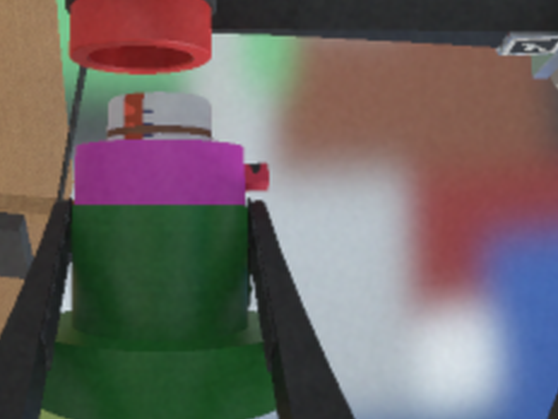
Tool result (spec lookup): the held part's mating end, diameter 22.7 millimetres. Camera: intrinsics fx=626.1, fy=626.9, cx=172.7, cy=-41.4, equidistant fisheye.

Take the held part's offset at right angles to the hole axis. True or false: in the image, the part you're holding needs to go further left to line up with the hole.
True
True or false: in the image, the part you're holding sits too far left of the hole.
False
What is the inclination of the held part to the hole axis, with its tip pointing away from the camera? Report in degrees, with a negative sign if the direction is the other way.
1
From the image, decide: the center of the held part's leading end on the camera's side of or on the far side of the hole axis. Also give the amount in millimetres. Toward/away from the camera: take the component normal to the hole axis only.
Unclear from this view: somewhere between 7.0 mm to the camera's side and 4.0 mm to the far side. A closer look or another angle would help.
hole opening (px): (140, 59)
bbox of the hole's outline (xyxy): [88, 46, 191, 70]
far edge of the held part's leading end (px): (158, 110)
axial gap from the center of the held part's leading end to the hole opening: 10.7 mm
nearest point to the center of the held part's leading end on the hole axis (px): (139, 105)
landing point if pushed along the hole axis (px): (159, 55)
